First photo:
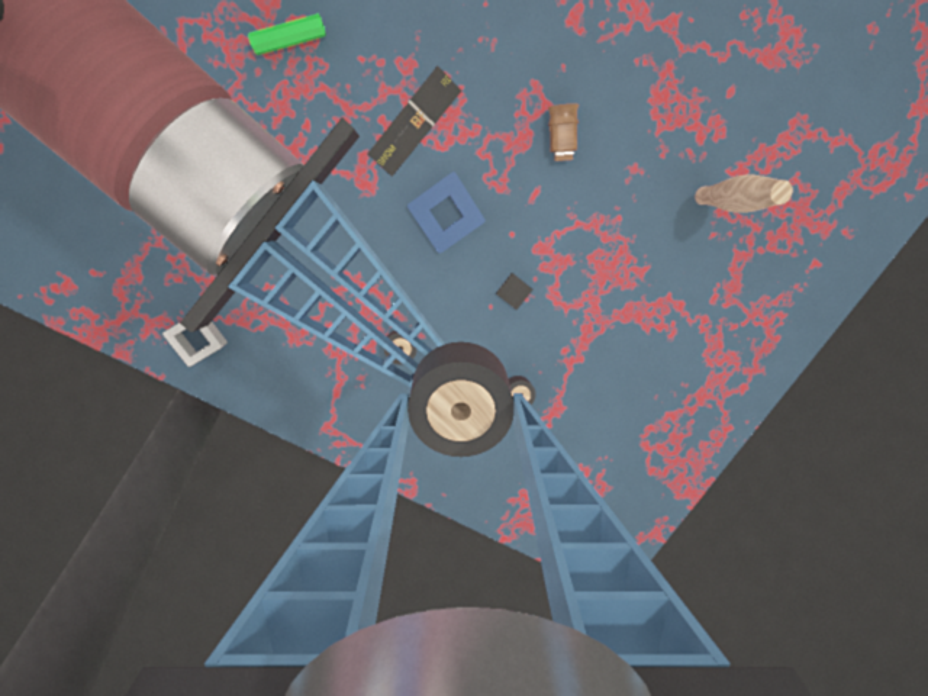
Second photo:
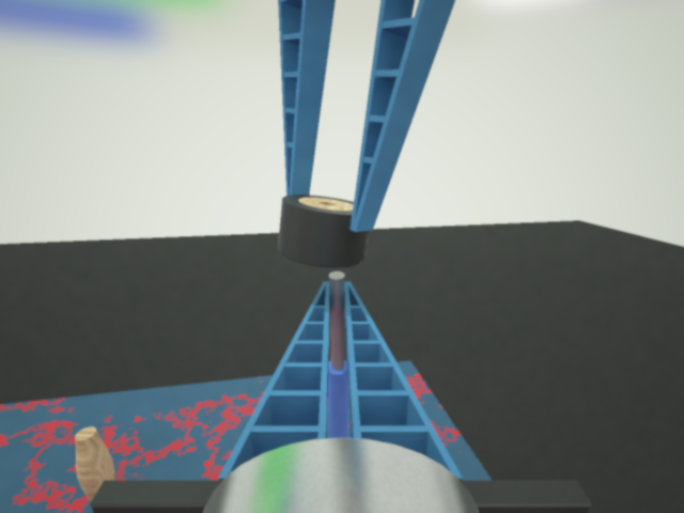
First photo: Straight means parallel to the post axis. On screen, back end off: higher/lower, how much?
Lower, 13°
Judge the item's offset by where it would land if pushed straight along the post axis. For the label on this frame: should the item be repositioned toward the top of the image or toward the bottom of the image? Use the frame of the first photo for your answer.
Bottom
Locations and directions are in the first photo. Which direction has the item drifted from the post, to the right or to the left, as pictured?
It has drifted to the right.
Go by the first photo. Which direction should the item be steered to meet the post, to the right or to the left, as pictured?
It should be steered to the left.
